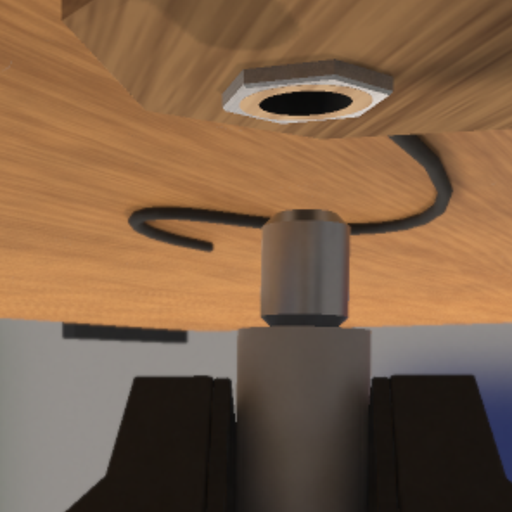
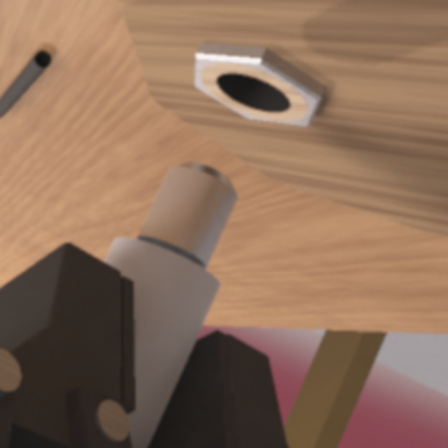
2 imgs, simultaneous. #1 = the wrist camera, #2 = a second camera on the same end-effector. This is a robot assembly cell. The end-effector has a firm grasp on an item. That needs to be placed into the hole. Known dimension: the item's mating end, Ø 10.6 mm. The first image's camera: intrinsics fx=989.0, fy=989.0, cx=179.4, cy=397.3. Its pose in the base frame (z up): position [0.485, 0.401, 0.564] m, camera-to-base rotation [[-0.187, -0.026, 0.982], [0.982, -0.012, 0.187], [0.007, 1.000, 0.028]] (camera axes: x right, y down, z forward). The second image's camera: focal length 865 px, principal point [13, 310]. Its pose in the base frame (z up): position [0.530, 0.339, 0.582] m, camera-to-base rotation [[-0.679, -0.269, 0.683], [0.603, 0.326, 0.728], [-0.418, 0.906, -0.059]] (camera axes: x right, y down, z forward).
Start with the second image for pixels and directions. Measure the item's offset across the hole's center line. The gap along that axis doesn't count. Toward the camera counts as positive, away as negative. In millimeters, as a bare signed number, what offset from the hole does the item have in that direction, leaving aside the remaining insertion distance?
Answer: -1.5
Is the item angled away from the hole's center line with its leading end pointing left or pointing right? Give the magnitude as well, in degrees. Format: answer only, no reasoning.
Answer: 0°
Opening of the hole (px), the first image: [305, 103]
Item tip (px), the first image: [306, 214]
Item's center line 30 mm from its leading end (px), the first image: [301, 462]
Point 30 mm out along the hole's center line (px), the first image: [306, 356]
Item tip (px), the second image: [207, 174]
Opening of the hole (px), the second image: [253, 93]
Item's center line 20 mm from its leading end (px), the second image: [148, 301]
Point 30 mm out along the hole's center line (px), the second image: [166, 286]
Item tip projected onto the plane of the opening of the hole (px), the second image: [243, 94]
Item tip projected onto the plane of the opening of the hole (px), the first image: [305, 107]
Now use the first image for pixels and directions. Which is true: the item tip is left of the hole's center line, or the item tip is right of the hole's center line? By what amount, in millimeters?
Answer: 0.0 mm
